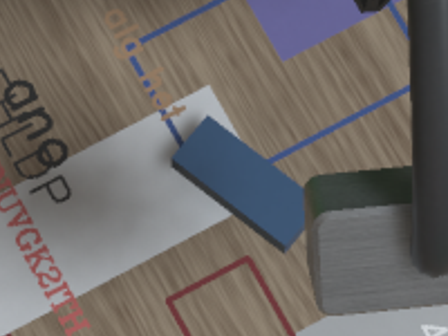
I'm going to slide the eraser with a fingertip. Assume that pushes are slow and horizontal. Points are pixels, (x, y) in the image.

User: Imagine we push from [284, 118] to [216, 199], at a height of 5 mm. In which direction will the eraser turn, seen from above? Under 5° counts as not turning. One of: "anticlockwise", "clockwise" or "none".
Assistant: anticlockwise
